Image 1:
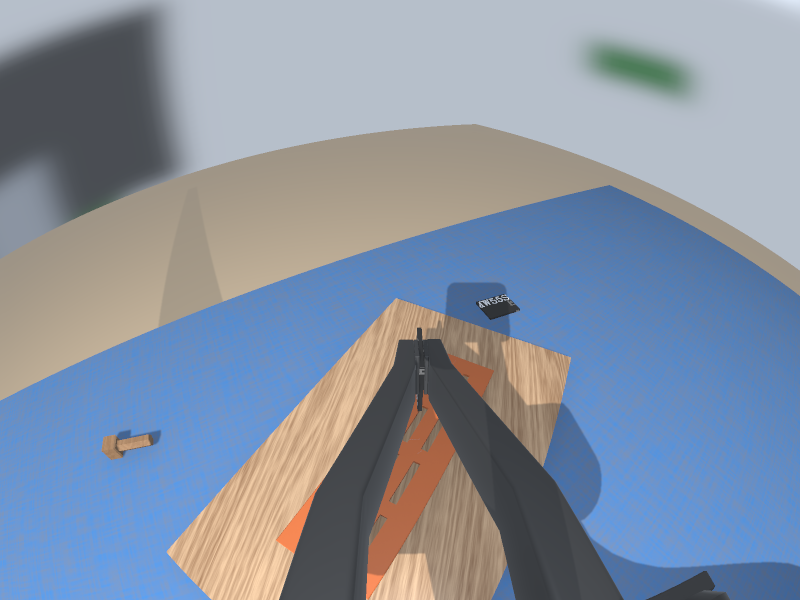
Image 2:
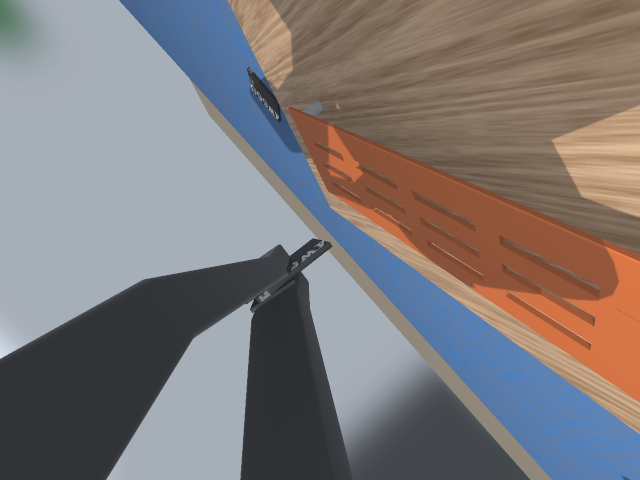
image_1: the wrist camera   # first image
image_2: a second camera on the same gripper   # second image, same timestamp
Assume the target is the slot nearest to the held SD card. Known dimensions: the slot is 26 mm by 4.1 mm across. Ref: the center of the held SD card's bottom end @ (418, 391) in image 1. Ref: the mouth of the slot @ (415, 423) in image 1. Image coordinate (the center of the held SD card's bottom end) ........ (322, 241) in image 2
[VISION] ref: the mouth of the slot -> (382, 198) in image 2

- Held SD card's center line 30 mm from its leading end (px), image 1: (420, 349)
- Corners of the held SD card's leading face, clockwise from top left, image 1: (415, 373), (419, 373), (421, 411), (417, 411)
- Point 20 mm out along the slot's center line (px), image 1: (415, 403)
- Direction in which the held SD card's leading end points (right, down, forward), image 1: [-0.01, 0.78, 0.62]
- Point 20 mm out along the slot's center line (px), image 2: (343, 228)
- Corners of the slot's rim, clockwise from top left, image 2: (362, 183), (403, 206), (406, 214), (365, 190)
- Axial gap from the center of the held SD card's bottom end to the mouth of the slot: 29.9 mm
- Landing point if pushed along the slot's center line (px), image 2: (381, 195)
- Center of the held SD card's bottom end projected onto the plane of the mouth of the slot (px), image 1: (416, 423)

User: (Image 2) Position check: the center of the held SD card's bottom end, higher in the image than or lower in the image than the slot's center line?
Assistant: Higher

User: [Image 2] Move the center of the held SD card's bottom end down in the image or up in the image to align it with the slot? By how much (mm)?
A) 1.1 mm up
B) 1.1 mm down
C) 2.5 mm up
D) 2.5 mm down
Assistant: B

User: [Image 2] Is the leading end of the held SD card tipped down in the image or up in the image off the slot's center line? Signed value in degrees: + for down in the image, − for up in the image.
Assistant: 0

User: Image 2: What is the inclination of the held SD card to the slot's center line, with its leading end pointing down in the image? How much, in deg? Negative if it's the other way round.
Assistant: 0

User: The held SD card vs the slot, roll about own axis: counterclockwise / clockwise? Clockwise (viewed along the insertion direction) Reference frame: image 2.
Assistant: Counterclockwise

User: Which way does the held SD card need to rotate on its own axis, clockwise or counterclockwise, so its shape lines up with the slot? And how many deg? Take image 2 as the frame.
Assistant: Clockwise, 30°

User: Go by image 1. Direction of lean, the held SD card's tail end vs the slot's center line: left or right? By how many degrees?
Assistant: 0°
